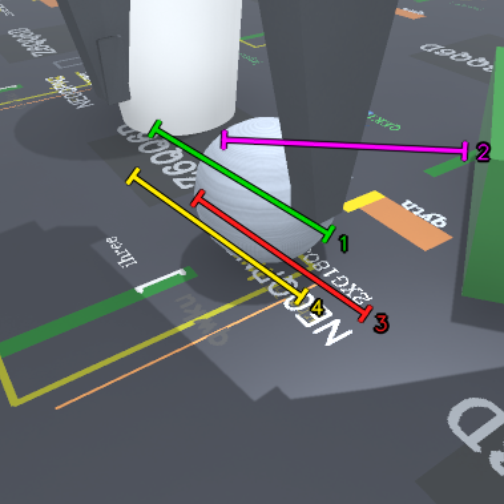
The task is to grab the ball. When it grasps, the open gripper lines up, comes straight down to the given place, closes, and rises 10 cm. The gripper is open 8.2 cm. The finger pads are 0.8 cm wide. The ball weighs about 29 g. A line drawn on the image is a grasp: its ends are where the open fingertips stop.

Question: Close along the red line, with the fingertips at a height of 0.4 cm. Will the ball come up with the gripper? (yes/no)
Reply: yes
